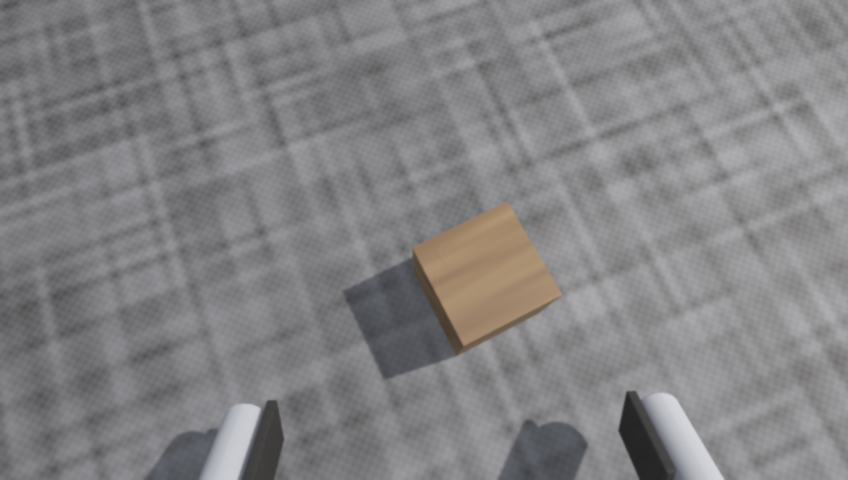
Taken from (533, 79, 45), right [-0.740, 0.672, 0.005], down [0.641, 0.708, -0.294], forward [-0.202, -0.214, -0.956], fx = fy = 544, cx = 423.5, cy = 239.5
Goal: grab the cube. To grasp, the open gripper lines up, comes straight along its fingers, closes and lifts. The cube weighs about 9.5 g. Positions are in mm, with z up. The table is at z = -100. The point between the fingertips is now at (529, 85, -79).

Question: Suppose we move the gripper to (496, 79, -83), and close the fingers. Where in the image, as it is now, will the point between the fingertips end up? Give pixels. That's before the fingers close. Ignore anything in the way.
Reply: (534, 296)

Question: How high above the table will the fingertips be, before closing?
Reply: 17 mm

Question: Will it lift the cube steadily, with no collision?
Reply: Yes.
